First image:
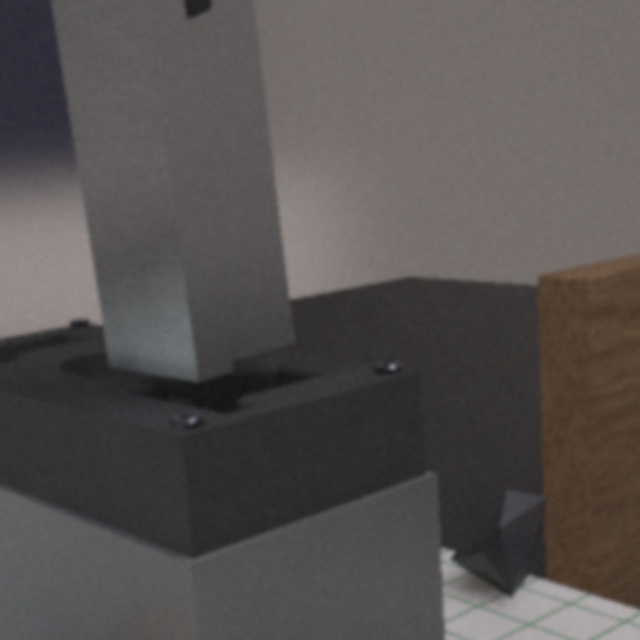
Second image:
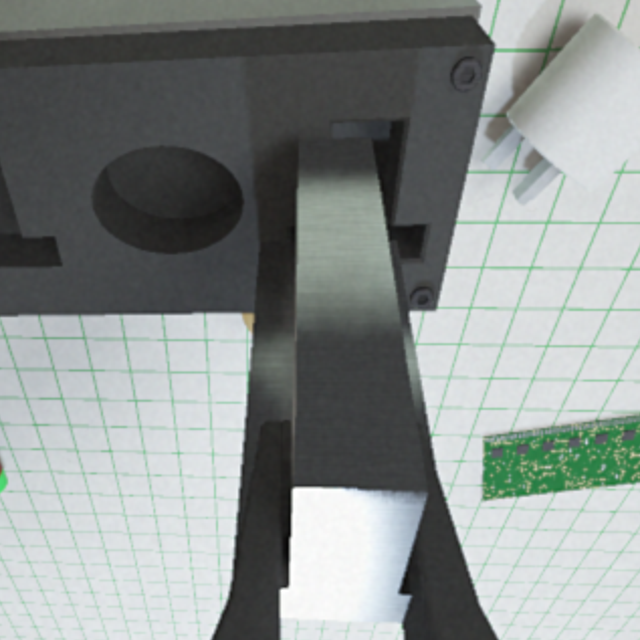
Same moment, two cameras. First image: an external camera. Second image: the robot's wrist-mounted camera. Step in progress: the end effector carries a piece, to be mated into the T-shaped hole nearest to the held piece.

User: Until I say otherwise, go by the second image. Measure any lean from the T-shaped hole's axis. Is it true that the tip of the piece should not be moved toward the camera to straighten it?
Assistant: Yes
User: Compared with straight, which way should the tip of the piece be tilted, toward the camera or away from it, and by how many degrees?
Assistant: Away from the camera, 2°
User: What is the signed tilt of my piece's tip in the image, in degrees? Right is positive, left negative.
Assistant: 2°
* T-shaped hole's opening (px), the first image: [240, 385]
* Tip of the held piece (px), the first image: [215, 356]
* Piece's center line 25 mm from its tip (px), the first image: [200, 254]
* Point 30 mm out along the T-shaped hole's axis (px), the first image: [229, 259]
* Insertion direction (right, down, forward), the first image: [0.07, 0.98, 0.20]
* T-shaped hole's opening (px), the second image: [361, 198]
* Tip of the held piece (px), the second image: [329, 210]
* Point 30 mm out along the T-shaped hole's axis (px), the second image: [371, 255]
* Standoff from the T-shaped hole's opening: 6 mm
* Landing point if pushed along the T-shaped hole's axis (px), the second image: [328, 200]
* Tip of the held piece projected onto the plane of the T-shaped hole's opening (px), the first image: [217, 381]
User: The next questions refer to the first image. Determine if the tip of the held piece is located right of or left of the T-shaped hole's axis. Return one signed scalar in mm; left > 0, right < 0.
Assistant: 5
